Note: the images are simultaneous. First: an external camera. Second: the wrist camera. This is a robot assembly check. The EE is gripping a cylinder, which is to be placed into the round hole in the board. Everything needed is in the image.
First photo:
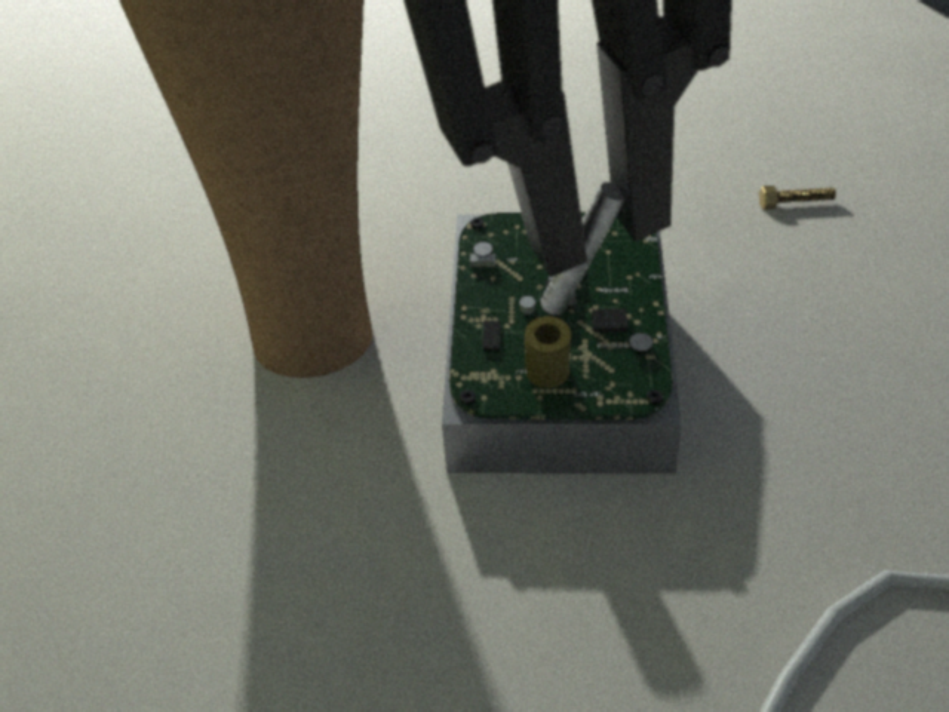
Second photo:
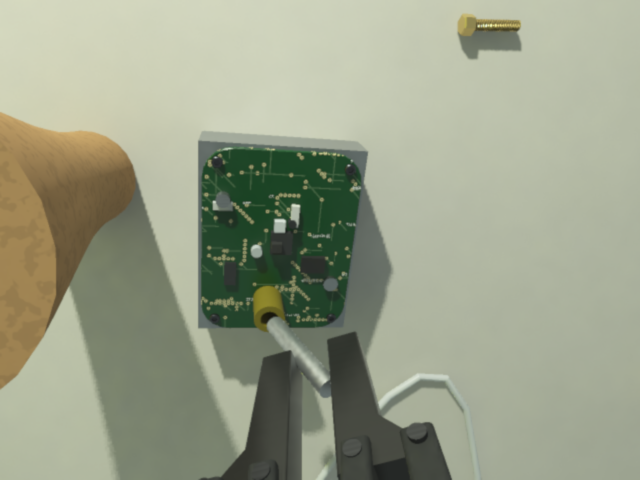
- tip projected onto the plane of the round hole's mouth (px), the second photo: x=273, y=312
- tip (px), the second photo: x=274, y=324

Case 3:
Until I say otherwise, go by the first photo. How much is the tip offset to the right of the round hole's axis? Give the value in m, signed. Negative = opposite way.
0.0013

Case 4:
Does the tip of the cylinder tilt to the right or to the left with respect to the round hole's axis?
left

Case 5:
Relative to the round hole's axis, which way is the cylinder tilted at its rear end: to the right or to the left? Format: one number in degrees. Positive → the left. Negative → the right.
-20
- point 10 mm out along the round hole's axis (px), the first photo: x=547, y=308

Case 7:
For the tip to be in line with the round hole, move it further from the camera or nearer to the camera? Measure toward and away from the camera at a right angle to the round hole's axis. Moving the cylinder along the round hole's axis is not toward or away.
nearer

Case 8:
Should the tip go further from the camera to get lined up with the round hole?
no

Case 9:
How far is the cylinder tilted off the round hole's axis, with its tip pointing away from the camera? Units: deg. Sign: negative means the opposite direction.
-4
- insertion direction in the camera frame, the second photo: [-0.15, -0.39, 0.91]
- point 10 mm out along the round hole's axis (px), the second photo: x=271, y=335
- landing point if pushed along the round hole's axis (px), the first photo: x=552, y=324
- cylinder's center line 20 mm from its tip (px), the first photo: x=582, y=249
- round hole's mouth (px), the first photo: x=547, y=333
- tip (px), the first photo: x=552, y=304
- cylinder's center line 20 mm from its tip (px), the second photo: x=299, y=354
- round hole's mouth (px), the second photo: x=269, y=319
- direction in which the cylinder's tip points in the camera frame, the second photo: [-0.49, -0.33, 0.81]
